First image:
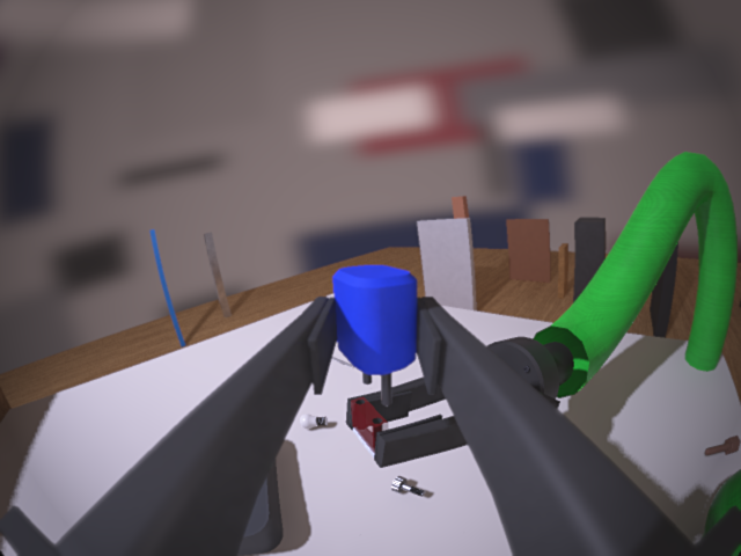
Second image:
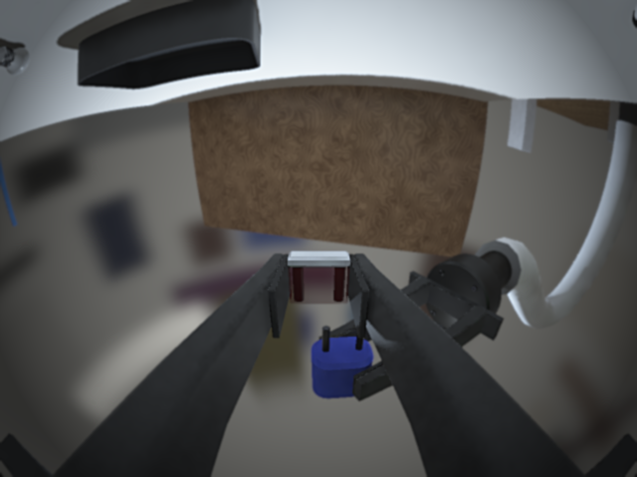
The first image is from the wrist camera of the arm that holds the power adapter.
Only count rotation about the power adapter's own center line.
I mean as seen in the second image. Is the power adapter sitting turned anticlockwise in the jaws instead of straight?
no
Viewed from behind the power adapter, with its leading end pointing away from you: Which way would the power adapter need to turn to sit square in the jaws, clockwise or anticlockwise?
clockwise
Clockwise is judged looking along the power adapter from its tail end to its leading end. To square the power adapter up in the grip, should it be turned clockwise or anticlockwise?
clockwise
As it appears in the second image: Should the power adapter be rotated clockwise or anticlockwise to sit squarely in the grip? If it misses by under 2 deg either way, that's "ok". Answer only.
anticlockwise
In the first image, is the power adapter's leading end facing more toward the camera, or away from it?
away
